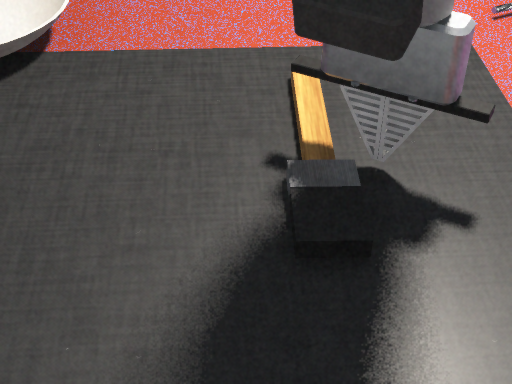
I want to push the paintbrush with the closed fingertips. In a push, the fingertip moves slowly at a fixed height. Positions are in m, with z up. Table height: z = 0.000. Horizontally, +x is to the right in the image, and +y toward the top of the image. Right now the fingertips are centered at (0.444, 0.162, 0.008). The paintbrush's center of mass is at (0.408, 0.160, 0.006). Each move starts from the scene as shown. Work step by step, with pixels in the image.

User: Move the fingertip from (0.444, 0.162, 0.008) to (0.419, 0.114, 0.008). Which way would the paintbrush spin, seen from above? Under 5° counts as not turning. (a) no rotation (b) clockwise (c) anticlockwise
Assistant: Center of mass: (318, 161)
Path: (379, 157) to (344, 207)
Looking along the push, its line passes 0.032 m left of the center of mass.
Pushing on the left turns it clockwise.
Answer: b

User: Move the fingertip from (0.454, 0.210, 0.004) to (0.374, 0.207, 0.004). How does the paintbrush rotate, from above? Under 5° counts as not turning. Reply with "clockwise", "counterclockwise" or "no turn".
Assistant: Center of mass: (318, 161)
Path: (383, 119) to (261, 120)
Looking along the push, its line passes 0.049 m right of the center of mass.
Pushing on the right turns it counterclockwise.
Answer: counterclockwise

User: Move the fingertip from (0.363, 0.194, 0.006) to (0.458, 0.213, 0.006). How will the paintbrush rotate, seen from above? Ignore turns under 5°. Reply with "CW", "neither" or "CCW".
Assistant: Center of mass: (318, 161)
Path: (245, 129) to (389, 115)
Looking along the push, its line passes 0.042 m left of the center of mass.
Pushing on the left turns it clockwise.
Answer: CW
